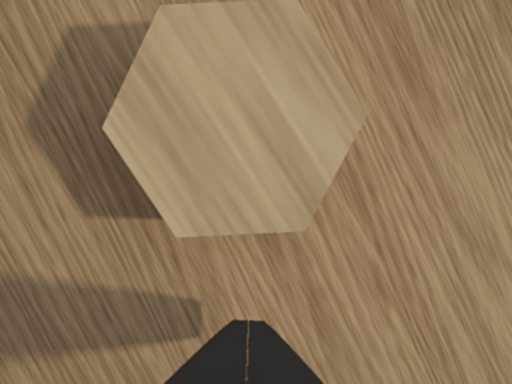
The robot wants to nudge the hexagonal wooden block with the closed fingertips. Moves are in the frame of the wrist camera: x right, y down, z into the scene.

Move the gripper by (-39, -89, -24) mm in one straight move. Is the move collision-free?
No.

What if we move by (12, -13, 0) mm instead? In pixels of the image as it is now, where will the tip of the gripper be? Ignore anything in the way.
(282, 301)

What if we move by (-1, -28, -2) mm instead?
(245, 261)

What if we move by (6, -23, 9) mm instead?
(263, 269)

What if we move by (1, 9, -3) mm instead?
(251, 366)

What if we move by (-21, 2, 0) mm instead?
(187, 345)
